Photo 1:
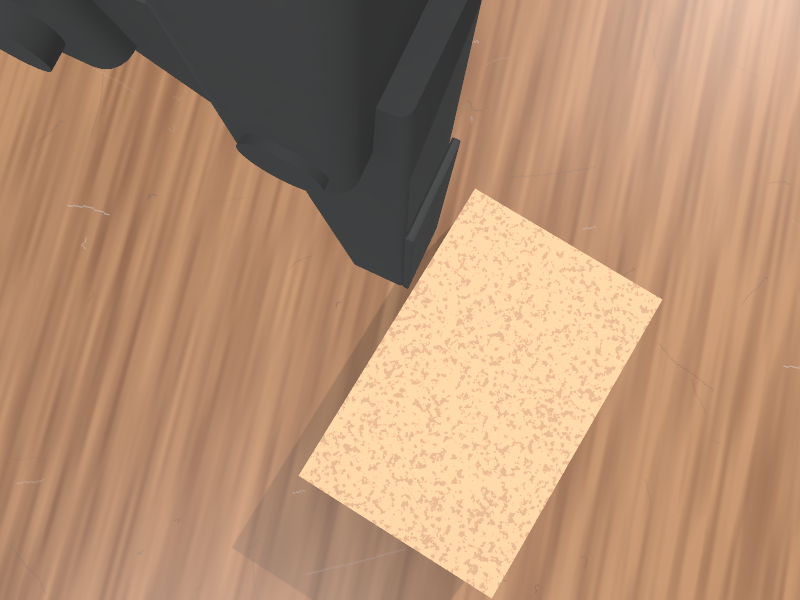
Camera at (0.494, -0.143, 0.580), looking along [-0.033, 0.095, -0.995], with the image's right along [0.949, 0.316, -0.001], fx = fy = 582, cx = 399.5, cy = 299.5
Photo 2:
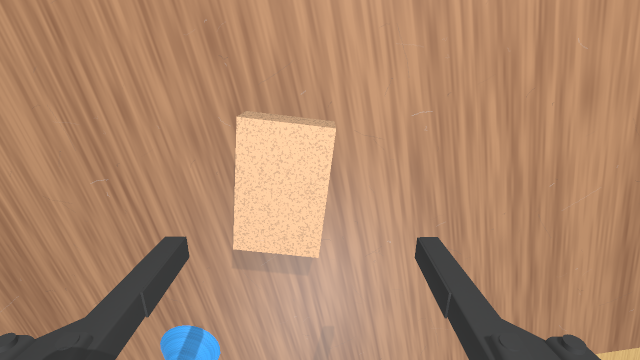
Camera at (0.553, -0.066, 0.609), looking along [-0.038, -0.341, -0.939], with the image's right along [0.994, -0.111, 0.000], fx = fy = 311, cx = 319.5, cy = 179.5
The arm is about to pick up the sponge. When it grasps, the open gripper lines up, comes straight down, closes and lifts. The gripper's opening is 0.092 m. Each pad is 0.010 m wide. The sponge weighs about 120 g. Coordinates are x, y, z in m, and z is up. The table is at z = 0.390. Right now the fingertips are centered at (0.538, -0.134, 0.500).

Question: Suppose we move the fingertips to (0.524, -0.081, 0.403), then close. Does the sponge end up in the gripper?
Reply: No.

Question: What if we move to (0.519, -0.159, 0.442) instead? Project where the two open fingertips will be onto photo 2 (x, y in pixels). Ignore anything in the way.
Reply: (205, 233) and (356, 233)

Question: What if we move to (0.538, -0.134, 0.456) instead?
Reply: (221, 201) and (392, 202)
